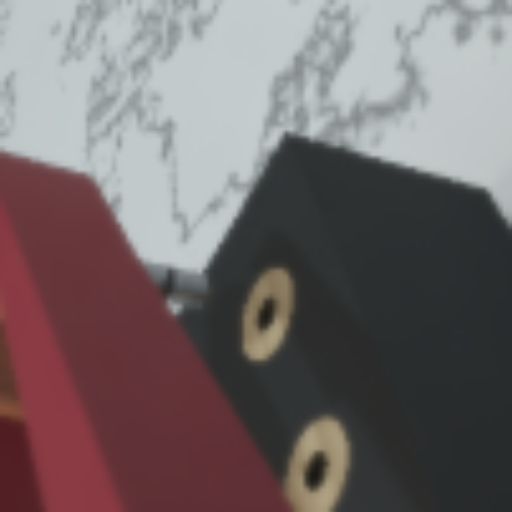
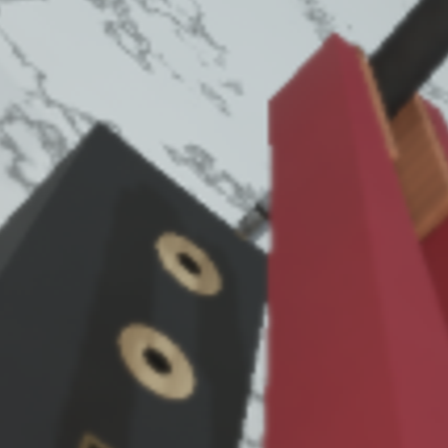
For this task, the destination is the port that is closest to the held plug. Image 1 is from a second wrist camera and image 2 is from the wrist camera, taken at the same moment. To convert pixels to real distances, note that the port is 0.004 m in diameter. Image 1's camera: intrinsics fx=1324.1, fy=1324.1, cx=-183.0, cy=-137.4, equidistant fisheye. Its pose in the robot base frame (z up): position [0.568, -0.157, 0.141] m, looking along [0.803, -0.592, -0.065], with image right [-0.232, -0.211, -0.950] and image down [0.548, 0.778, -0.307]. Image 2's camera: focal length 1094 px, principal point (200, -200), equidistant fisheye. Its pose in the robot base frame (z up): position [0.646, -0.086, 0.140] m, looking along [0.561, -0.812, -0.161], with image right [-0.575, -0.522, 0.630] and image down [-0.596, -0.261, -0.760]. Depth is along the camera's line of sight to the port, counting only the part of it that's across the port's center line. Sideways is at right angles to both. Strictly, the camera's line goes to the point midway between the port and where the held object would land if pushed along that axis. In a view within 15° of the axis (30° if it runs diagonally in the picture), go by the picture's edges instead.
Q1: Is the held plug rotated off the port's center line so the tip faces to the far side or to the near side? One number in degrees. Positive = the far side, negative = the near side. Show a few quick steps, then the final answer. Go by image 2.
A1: If it were straight, the held plug would be seen about 65° from end-on
It's seen about 65° from end-on
Its rear end leans 65 - 65 = 0°
=> 0

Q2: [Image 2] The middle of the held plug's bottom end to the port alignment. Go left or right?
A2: left
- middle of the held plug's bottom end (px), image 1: (205, 292)
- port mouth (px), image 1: (267, 314)
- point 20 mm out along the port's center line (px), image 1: (94, 272)
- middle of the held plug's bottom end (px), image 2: (244, 235)
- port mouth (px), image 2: (189, 264)
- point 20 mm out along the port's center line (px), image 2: (294, 161)
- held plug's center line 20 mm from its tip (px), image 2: (350, 122)
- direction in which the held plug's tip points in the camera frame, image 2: [-0.61, 0.78, 0.15]
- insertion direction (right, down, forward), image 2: [-0.63, 0.76, 0.16]
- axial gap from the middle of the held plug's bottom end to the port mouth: 8.7 mm
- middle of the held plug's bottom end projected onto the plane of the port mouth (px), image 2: (199, 278)
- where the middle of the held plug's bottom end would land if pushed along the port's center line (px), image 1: (278, 309)

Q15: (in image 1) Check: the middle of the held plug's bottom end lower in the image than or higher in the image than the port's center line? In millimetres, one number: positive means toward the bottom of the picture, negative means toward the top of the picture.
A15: -0.8
